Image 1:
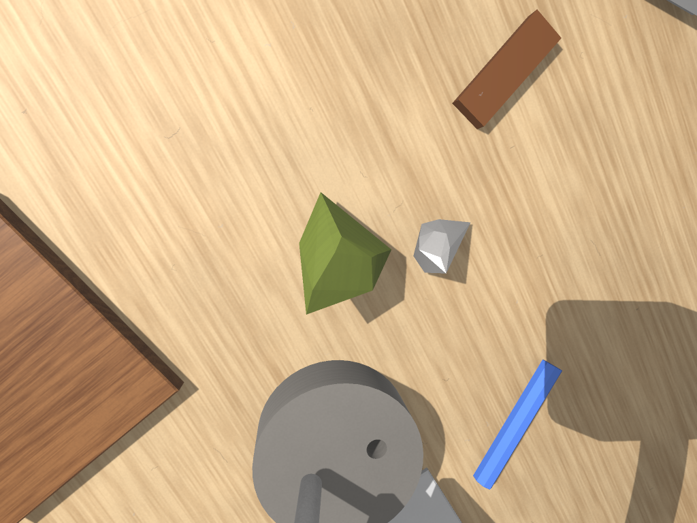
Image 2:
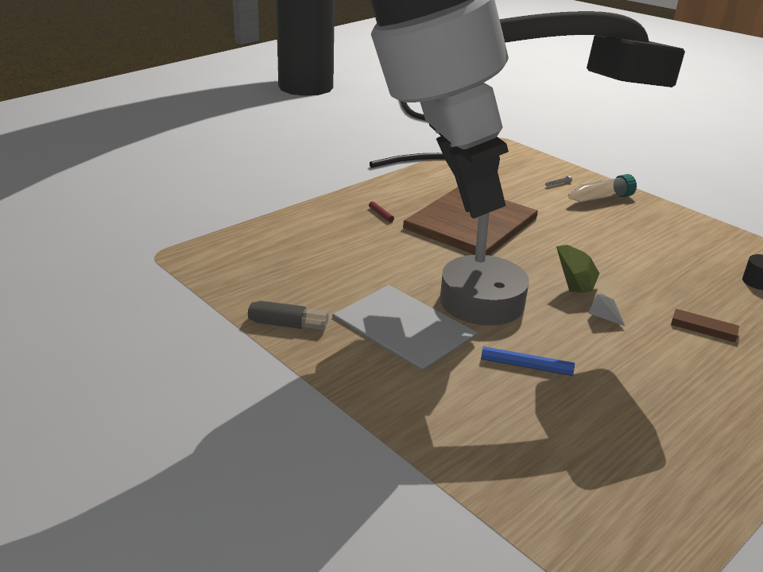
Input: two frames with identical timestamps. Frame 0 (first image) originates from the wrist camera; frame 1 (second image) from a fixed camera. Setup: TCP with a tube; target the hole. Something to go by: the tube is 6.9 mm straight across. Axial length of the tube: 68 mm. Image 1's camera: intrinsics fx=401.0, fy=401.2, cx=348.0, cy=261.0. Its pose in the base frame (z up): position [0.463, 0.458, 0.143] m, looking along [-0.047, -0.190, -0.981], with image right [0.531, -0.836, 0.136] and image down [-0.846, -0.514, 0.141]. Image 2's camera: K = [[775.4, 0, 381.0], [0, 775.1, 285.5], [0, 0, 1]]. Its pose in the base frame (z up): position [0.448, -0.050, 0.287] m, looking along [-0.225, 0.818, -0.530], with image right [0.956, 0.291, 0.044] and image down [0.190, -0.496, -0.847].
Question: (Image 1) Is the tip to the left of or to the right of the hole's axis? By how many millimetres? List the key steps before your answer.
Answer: Tip at (311, 483), hole at (376, 449)
Gap along the axis ≈ 6.6 mm
Pushed straight in, it lands at (310, 470)
Its miss has a component of 69.4 px to the left
Scale that way ≈ 2.99 px/mm
Offset = 69.4 / 2.99 = 23.2 mm
Final answer: 23.2 mm left
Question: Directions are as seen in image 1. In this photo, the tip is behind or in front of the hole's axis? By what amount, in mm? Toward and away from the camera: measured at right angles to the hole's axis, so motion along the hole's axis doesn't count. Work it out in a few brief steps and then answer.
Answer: Image 1: tip at (311, 483), hole at (376, 449)
Image 2: tip at (479, 260), hole at (499, 285)
Let g be the gap along the axis, d the offset away from image 1's camera, and s the offset to the right in image 1
s ≈ -23.2 mm
In image 1 it looks 2.5 mm out along the axis: 0.57 g + 0.81 d + 0.11 s = 2.5
In image 2 it looks 14.7 mm out along the axis: 0.86 g - 0.31 d - 0.41 s = 14.7
Solving: g = 6.6 mm, d = 1.6 mm
Final answer: 1.6 mm behind
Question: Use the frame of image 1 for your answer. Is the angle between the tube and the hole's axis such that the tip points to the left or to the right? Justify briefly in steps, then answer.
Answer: Tip at (311, 483)
10 mm back along its center line: (308, 506)
If it were straight, that would be at (312, 507)
The difference has a component of 4.2 px to the left
At about 3.48 px/mm, that's 4.2 / 3.48 = 1.2 mm
Its tail end leans asin(1.2 / 10) = 7° that way, so its tip points to the right
Final answer: right
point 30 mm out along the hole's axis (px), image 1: (400, 516)
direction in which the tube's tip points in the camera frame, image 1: [-0.01, -0.13, 0.99]
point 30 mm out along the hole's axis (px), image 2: (505, 245)
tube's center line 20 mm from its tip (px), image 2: (482, 232)
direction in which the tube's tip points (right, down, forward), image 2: [-0.03, 0.91, 0.42]
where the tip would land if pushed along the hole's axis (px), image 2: (478, 268)
